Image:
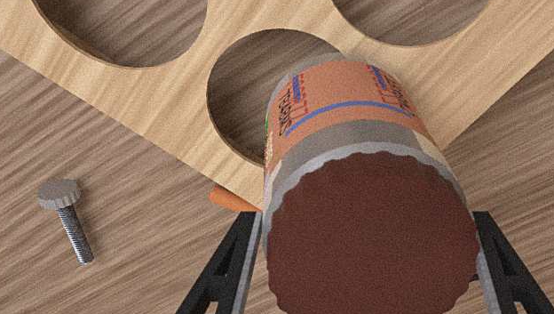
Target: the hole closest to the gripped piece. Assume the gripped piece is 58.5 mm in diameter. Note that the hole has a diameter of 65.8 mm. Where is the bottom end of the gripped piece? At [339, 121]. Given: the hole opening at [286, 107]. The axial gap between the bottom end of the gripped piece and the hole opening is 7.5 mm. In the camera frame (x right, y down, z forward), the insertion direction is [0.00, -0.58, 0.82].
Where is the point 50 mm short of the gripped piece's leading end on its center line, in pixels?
[354, 184]
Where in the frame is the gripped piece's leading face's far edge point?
[329, 179]
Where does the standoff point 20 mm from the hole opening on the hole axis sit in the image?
[281, 131]
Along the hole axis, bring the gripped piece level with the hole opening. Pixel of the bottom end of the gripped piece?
[339, 113]
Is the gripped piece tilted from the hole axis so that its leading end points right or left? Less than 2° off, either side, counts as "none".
left
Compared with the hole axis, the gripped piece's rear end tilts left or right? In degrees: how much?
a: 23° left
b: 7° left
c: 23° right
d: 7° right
d
